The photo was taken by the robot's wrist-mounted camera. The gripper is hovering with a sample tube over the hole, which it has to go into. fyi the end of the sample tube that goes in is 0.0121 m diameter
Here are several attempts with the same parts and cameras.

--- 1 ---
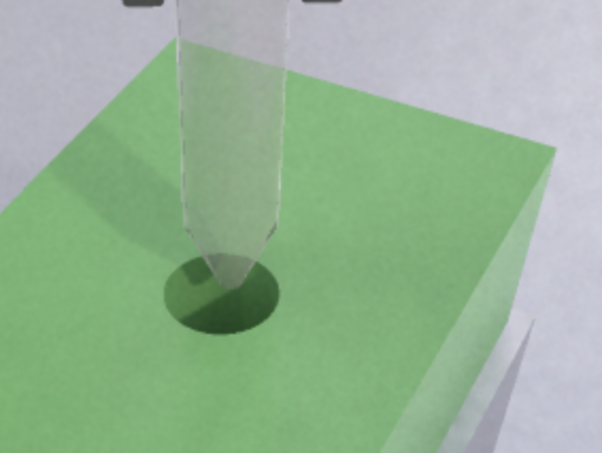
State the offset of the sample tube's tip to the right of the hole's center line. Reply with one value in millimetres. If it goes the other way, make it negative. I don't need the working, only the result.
1
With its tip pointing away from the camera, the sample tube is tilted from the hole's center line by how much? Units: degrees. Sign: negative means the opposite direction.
0
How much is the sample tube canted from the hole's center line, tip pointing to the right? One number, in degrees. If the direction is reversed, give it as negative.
0
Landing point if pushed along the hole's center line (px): (230, 282)

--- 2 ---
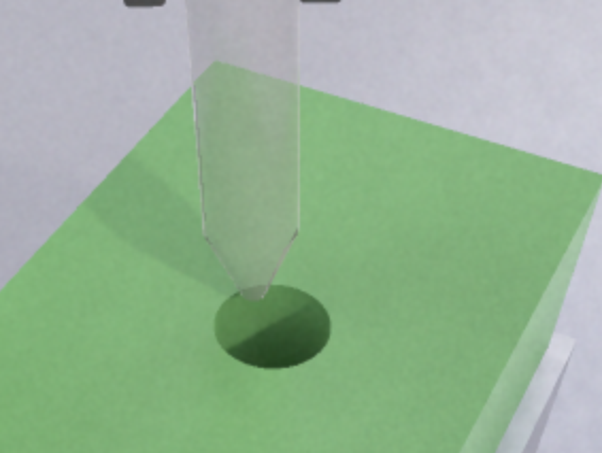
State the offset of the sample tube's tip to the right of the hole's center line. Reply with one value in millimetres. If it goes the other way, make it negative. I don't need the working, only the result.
-3
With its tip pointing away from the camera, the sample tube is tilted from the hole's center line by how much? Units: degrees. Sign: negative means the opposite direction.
-4
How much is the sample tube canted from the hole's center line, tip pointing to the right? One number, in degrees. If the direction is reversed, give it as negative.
3
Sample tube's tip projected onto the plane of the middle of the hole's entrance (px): (253, 306)

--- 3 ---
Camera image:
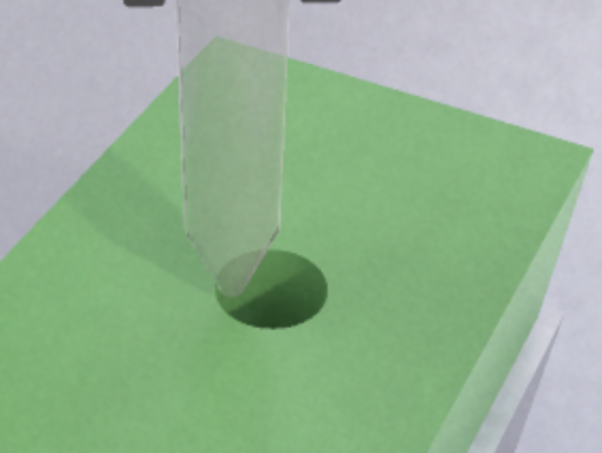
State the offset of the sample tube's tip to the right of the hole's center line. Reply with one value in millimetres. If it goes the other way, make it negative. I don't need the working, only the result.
-5
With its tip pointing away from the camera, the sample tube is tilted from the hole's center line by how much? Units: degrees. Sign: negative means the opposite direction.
-2
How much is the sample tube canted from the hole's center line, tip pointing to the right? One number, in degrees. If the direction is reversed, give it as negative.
1
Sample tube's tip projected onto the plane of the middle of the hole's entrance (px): (231, 303)

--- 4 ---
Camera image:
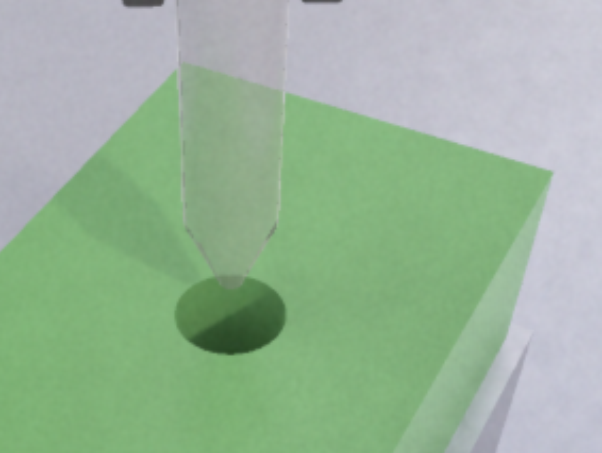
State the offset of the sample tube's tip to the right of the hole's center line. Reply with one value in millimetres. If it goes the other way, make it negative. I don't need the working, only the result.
0
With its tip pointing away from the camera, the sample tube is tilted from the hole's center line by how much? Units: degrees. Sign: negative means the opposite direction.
0
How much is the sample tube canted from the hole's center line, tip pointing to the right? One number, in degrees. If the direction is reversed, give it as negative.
0
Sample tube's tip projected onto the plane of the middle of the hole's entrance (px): (230, 313)

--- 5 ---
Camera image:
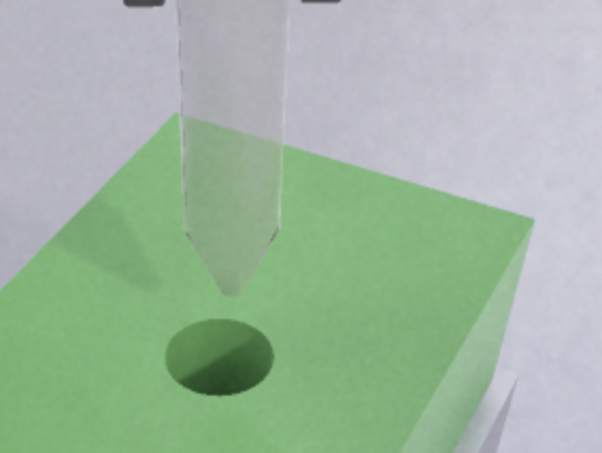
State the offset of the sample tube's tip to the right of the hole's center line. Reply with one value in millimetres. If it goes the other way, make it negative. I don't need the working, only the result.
2
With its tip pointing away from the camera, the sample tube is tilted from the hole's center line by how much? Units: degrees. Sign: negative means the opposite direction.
0
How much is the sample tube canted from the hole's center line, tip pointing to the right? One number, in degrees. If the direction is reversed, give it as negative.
0
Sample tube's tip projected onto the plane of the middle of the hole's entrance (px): (231, 356)

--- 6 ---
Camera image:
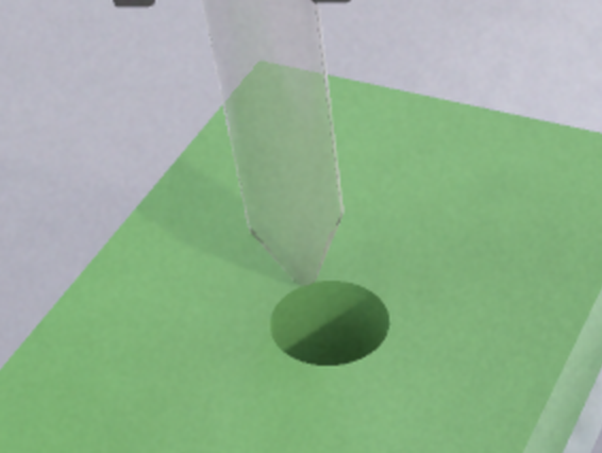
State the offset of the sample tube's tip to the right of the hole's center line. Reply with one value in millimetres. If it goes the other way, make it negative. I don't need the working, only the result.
-3
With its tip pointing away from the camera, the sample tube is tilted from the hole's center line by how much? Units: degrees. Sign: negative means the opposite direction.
0
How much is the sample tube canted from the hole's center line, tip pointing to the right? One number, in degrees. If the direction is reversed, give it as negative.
5
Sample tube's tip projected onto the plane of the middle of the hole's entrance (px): (305, 286)

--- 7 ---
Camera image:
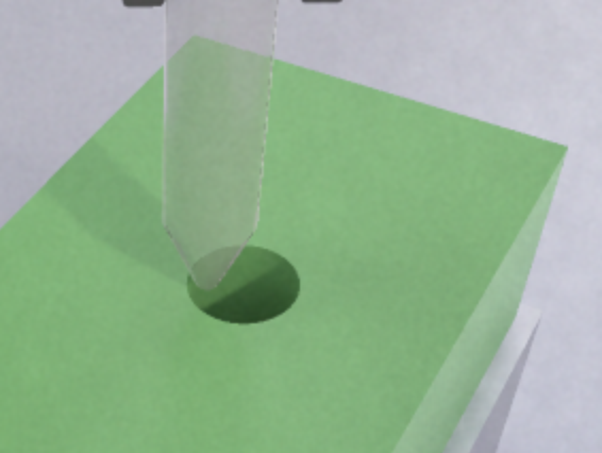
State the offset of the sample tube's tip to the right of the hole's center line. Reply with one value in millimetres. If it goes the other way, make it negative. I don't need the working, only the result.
-5
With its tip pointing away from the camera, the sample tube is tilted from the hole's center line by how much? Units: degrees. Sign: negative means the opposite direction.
0
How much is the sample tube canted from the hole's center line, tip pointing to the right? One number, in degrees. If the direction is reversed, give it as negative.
-2
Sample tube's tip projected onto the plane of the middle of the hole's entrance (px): (206, 293)

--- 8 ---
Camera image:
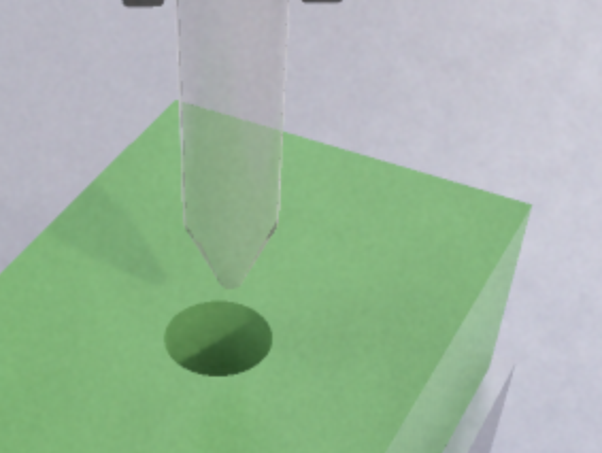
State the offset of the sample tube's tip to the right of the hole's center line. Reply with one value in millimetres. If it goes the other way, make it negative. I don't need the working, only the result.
2
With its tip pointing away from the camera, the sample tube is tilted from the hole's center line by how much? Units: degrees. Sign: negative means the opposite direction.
2
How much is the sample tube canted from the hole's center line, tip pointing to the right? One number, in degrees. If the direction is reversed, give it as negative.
0
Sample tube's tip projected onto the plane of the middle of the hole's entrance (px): (229, 342)
